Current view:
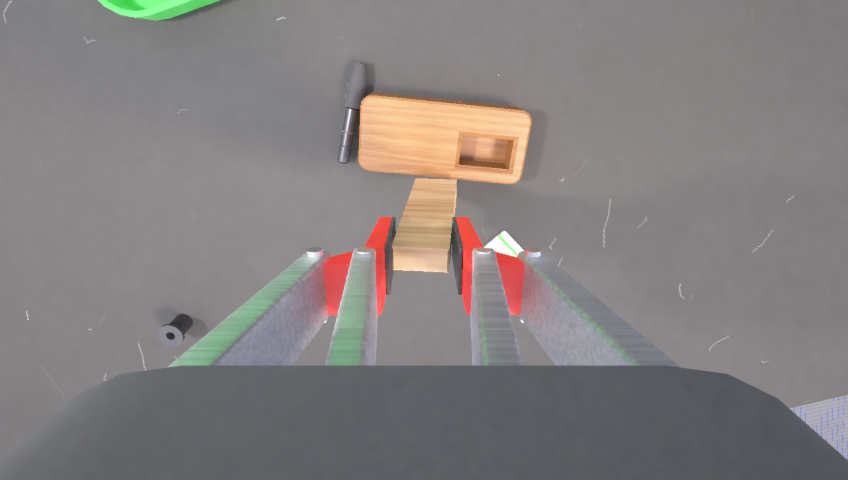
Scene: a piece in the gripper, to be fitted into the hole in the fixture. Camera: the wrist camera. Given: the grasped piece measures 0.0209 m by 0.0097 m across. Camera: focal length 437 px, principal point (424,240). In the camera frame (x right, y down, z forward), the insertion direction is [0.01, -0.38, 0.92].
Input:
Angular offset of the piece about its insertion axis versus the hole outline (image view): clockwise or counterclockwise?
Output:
counterclockwise
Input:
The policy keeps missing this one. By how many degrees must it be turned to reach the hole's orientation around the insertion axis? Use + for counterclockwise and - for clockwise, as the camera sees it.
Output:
-5.5°
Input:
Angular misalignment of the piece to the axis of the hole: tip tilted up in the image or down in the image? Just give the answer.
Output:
Up
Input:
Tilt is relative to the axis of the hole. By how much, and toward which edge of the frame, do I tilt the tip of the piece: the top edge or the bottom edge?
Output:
4.5° toward the bottom edge
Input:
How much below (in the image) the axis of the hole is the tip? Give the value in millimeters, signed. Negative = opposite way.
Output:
+17
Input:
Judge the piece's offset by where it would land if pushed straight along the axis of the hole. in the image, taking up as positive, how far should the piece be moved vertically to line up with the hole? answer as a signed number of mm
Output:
+17 mm
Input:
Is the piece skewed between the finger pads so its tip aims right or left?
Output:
Right
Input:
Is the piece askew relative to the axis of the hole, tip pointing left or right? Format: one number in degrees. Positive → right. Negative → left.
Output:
+5.5
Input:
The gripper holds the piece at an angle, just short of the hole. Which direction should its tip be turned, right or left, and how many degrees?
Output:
Left, 5.5 degrees
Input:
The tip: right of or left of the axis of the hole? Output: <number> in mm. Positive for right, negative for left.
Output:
-25
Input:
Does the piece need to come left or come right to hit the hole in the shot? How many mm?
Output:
Right, 25 mm
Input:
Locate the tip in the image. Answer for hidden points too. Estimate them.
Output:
(436,187)
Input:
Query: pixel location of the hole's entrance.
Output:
(486,153)
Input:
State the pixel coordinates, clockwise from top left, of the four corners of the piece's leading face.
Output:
(417,179), (455,180), (454,195), (417,194)
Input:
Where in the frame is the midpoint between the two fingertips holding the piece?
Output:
(424,236)
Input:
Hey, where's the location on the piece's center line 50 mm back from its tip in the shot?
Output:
(426,229)
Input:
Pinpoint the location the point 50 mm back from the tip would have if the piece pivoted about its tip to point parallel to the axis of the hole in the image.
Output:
(438,221)
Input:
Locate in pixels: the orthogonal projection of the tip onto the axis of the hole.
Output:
(487,154)
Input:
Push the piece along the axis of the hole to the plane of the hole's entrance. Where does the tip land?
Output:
(436,185)
